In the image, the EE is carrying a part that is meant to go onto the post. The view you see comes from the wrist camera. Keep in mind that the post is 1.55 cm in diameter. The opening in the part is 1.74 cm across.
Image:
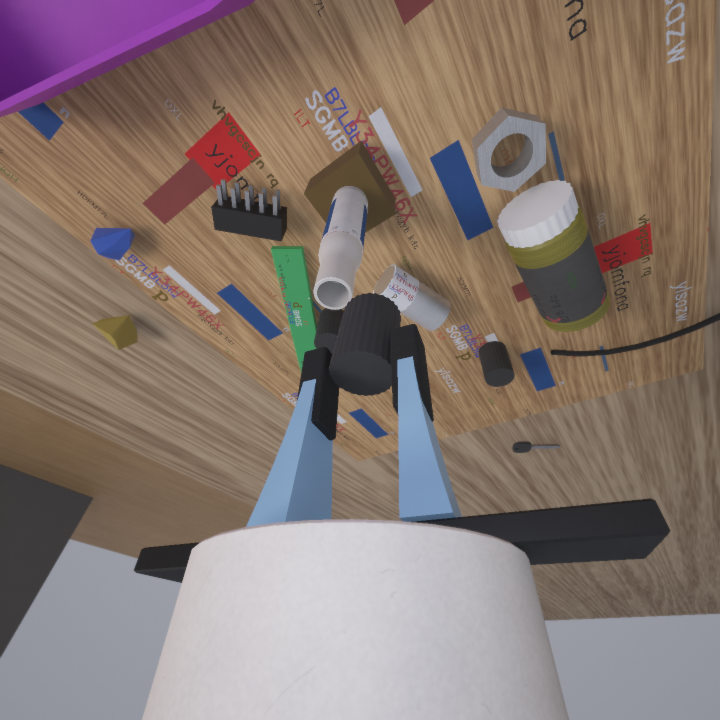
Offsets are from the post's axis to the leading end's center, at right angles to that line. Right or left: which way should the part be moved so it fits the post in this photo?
left
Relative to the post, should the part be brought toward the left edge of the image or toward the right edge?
It should be brought toward the left edge.
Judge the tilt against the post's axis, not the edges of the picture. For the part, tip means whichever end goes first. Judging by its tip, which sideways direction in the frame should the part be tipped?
Left
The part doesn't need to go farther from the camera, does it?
No, it doesn't.
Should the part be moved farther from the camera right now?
No
